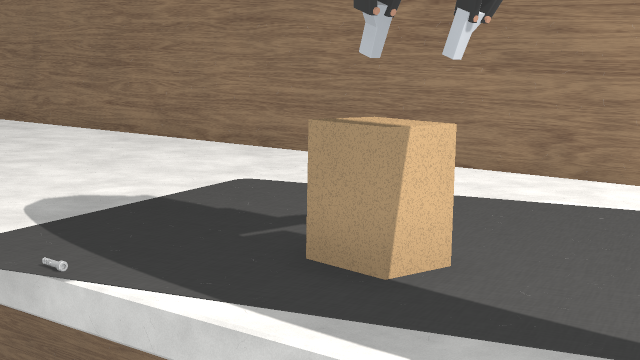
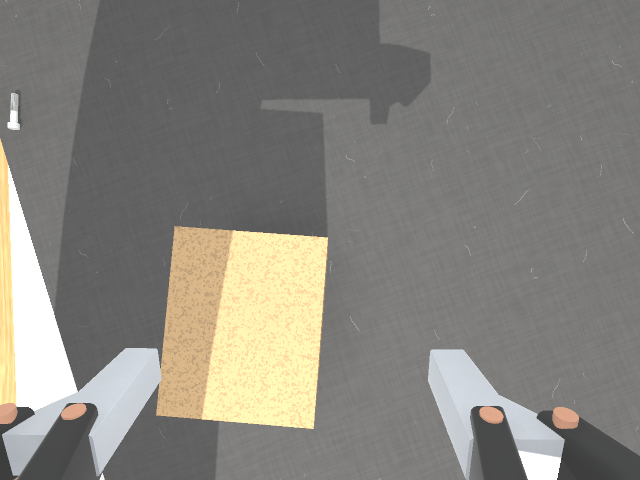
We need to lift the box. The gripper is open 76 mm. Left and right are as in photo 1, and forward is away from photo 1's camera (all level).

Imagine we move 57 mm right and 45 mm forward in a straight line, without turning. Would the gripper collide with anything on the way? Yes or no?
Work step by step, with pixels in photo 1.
Path of the gripper's tip: [412, 55] to [487, 57]
Height above the table: 134 mm to 134 mm
Nothing is in the way.
Answer: No
